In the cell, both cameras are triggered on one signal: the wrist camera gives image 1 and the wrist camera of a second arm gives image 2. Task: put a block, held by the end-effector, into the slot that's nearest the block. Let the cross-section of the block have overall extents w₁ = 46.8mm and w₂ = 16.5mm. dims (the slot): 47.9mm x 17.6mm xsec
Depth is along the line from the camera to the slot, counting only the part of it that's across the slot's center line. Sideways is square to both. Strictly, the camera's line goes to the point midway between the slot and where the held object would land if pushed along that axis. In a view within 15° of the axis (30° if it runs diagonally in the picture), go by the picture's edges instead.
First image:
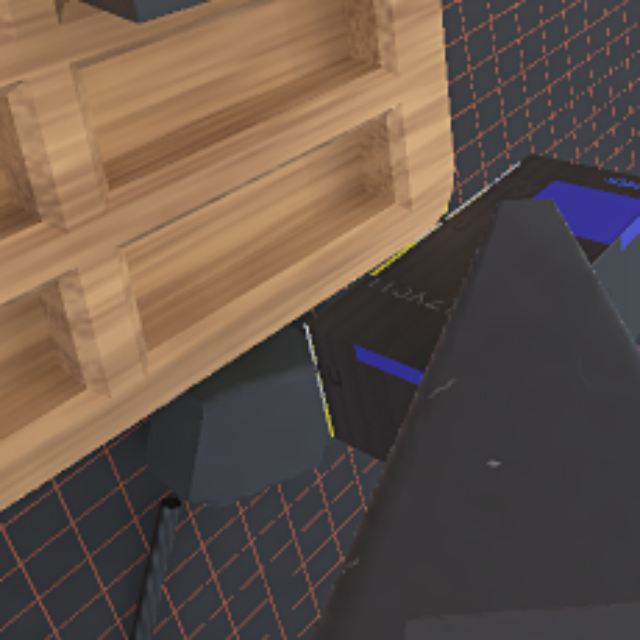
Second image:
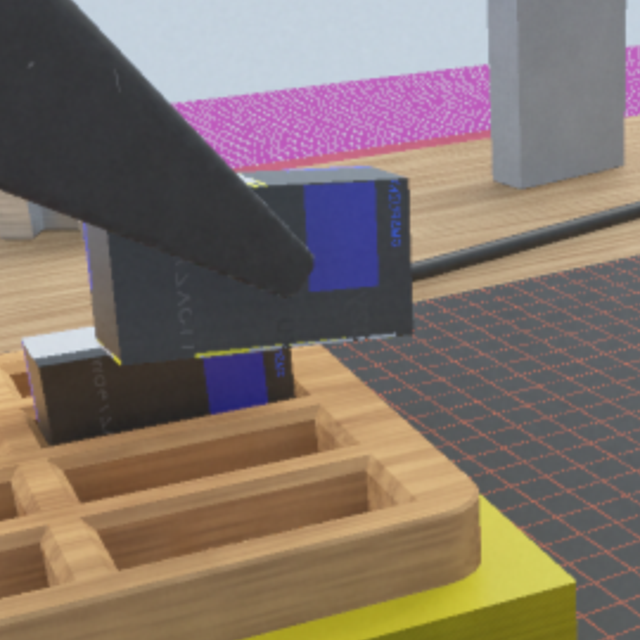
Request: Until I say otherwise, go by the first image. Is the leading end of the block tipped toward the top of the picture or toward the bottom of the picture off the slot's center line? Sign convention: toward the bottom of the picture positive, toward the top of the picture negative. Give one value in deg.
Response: +7

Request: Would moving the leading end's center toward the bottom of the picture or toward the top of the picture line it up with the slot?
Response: Down

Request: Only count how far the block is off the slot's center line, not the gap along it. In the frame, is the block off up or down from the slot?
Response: up

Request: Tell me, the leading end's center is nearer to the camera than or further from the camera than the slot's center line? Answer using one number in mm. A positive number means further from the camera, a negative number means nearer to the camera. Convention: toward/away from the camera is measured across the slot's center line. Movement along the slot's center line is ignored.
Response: +2.8

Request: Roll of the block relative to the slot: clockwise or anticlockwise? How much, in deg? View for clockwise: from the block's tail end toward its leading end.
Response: 1° anticlockwise
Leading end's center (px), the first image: (441, 278)
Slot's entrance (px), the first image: (285, 227)
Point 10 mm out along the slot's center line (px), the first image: (327, 249)
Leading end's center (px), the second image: (257, 338)
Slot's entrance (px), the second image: (250, 509)
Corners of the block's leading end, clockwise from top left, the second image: (95, 342), (375, 314), (413, 335), (121, 366)
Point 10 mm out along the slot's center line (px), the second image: (243, 454)
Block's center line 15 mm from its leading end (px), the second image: (251, 244)
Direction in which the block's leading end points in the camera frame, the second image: [-0.02, 0.93, 0.37]
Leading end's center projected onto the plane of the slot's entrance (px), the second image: (276, 501)
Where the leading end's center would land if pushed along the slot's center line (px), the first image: (309, 211)
